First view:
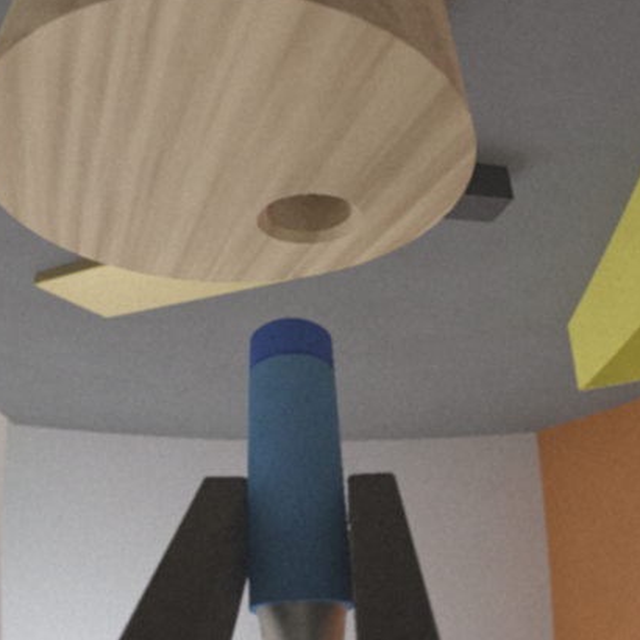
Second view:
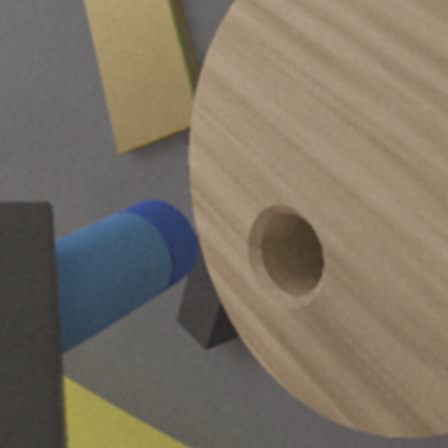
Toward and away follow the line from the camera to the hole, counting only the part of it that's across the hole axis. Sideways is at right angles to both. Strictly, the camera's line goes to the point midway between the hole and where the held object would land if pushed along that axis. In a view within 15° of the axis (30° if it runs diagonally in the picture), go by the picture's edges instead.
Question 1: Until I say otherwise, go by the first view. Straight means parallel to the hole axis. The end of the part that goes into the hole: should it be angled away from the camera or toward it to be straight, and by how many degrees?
Toward the camera, 19.9°

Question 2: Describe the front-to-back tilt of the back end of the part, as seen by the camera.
Leaning toward the camera

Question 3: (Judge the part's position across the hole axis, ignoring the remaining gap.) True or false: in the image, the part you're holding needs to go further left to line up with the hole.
False

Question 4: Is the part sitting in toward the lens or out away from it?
out

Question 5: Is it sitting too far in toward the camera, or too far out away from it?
Too far out away from it

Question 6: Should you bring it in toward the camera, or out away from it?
In toward the camera
